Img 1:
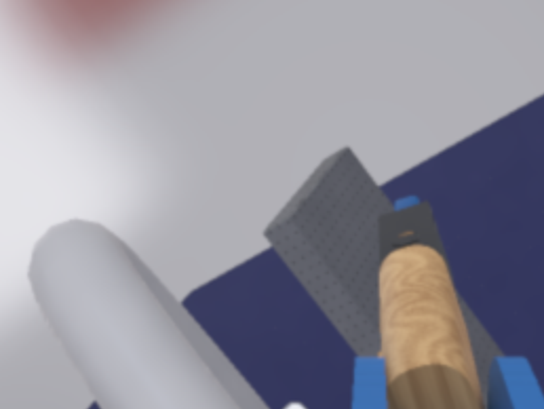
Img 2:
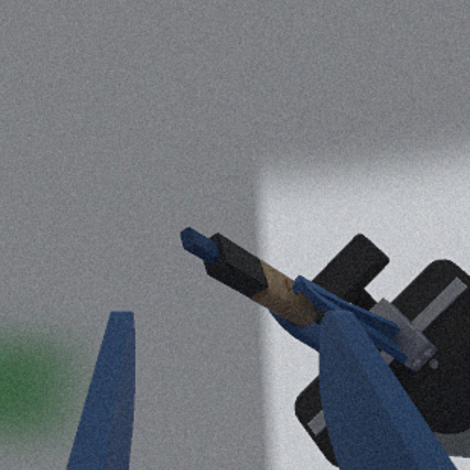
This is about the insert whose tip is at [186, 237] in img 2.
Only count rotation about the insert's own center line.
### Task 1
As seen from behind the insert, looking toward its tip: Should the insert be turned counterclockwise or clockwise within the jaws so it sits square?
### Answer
Clockwise

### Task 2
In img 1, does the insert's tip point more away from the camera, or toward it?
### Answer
Away

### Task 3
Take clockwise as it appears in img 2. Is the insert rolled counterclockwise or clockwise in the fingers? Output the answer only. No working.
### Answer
Clockwise

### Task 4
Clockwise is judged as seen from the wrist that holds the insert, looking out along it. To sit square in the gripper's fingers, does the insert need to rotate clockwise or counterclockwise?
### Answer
Clockwise

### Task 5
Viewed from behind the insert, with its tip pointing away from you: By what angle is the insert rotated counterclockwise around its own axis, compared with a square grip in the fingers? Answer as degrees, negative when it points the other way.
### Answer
18

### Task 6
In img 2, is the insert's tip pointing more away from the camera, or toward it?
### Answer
Toward
